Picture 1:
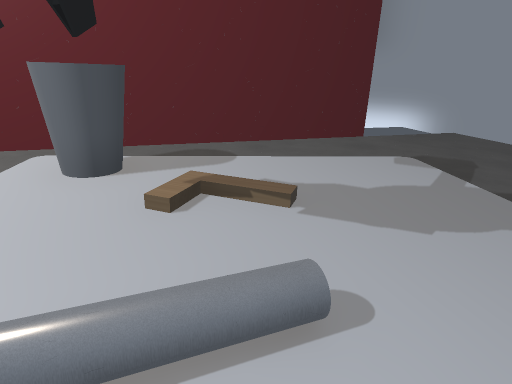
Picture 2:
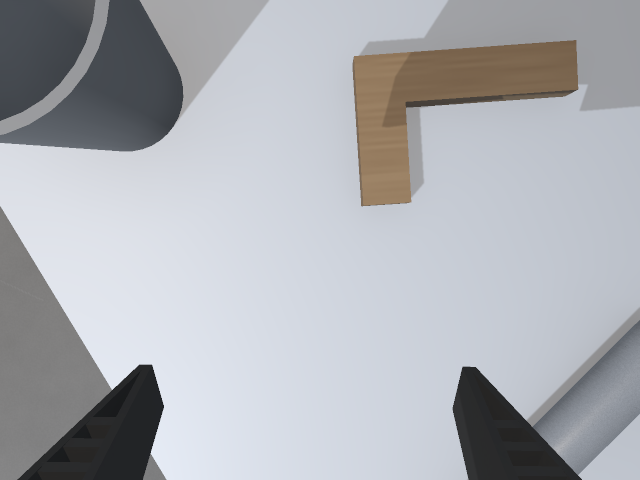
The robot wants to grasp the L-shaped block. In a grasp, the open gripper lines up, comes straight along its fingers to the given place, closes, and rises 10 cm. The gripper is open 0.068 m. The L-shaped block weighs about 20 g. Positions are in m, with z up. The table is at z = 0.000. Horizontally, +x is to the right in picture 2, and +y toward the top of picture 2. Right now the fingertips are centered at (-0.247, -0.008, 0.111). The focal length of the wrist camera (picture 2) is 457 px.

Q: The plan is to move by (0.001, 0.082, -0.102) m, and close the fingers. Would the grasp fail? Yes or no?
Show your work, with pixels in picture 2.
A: Open fingertips: (240, 119) and (394, 120)
Their height above the table: 0.010 m
Way in: a finger hits the L-shaped block at (398, 140).
Answer: Yes

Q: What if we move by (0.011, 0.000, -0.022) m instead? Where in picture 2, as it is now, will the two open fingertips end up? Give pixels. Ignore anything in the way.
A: (228, 357) and (475, 359)

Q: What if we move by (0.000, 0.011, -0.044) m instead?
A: (207, 302) and (418, 303)
